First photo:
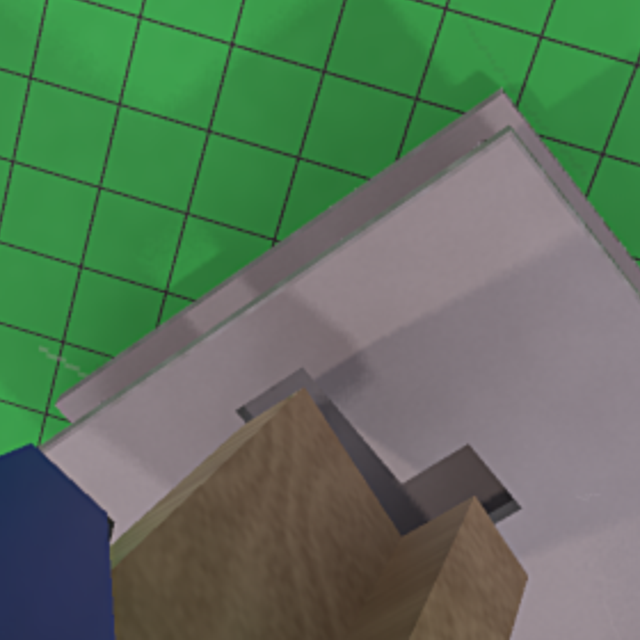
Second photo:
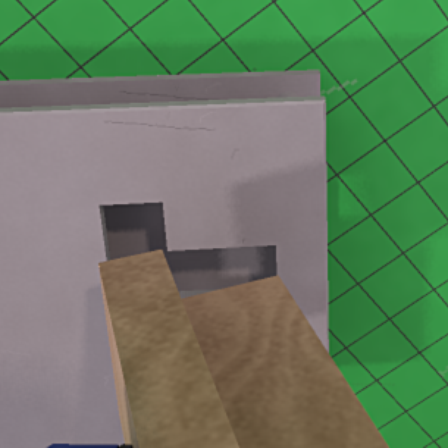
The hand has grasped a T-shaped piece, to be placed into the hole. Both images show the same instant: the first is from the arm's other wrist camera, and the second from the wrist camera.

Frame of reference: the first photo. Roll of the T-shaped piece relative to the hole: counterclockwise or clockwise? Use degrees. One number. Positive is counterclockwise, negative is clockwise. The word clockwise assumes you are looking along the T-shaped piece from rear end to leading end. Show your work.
Across its leading end, its midline runs from (272, 407) to (418, 635)
Matched to the hole, that would run from (272, 406) to (418, 635)
So it's rolled about 0°
=> 0
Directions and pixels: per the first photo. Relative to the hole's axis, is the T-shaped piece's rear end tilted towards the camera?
Yes
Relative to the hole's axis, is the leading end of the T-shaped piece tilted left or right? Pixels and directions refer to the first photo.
Right
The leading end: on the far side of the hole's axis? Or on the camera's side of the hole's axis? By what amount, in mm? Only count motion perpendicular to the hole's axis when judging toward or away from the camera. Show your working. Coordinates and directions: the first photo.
The first photo: leading end at (344, 519), hole at (346, 479)
The second photo: leading end at (198, 319), hole at (193, 274)
Let g be the gap along the axis, d the offset away from the first photo's camera, and s the offset to the right in the first photo
s ≈ 0.3 mm
In the first photo it looks 3.8 mm out along the axis: 0.58 g + 0.81 d = 3.8
In the second photo it looks 6.5 mm out along the axis: 0.56 g - 0.43 d + 0.7 s = 6.5
Solving: g = 9.6 mm, d = -2.2 mm
=> Camera's side, 2.2 mm
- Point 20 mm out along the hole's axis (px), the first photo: (331, 610)
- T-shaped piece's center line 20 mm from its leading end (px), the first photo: (276, 616)
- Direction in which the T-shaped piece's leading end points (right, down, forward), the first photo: [0.32, -0.06, 0.94]
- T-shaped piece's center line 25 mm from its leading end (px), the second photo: (243, 430)
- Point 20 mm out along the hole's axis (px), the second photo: (180, 357)
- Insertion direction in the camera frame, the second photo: [-0.09, -0.35, 0.93]
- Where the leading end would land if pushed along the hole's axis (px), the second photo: (202, 282)
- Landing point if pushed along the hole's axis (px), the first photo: (350, 462)
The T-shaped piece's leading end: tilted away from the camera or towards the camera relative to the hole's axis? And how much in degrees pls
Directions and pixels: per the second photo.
Away, 6°
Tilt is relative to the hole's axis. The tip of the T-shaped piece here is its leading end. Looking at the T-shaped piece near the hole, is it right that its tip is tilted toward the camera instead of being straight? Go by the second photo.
No
